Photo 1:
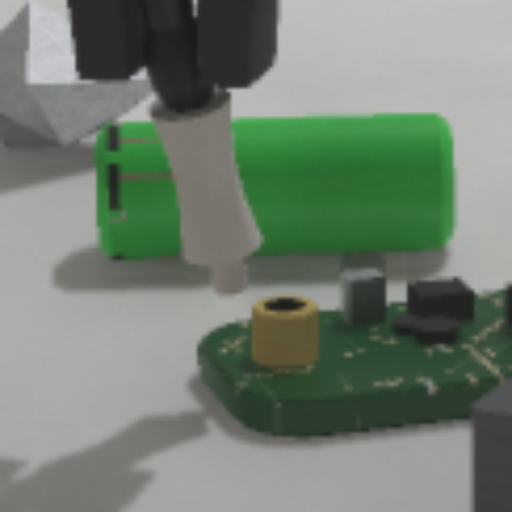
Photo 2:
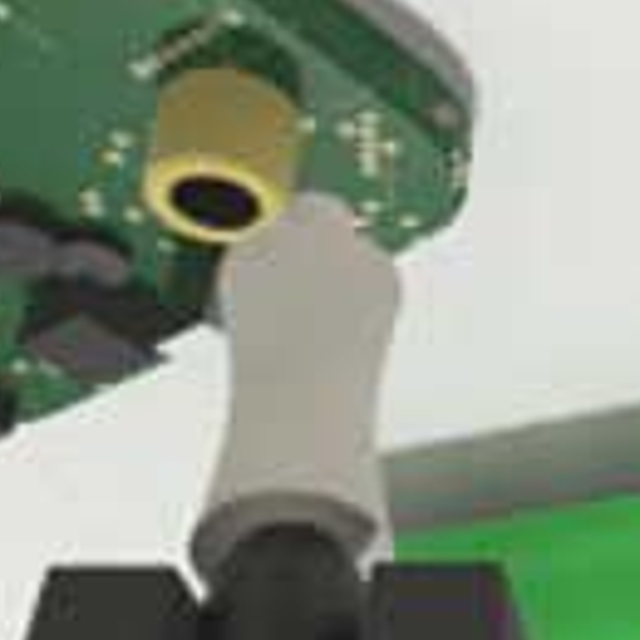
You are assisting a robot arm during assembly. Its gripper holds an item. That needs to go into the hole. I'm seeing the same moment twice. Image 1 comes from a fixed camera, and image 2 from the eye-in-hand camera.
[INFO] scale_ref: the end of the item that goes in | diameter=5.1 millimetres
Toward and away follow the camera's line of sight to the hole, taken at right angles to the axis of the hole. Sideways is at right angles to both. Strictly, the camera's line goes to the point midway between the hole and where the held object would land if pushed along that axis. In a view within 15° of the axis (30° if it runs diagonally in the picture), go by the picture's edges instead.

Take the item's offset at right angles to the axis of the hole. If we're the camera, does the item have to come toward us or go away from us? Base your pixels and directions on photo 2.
away from us

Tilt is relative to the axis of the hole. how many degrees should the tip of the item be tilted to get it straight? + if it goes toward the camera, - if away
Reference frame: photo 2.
+13°

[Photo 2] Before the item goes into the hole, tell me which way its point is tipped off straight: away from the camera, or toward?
Away

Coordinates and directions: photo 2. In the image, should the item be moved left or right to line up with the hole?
Left

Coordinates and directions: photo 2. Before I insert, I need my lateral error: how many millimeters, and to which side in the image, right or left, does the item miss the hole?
6.7 mm, right

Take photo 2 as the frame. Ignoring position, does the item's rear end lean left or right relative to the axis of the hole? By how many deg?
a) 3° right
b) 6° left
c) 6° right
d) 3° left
a
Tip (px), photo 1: (231, 288)
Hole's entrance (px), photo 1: (284, 305)
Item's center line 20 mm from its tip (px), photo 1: (203, 164)
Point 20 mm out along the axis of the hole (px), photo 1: (281, 171)
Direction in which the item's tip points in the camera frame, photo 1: [0.21, 0.87, 0.45]
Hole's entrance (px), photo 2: (215, 203)
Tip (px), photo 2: (317, 219)
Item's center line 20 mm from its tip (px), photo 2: (301, 434)
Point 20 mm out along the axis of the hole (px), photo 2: (168, 452)
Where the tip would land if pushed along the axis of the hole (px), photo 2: (321, 191)
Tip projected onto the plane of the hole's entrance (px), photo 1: (232, 304)

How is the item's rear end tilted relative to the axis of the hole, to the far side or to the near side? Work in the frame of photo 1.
Near side

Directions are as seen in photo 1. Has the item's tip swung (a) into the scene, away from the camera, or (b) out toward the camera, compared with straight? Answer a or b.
a
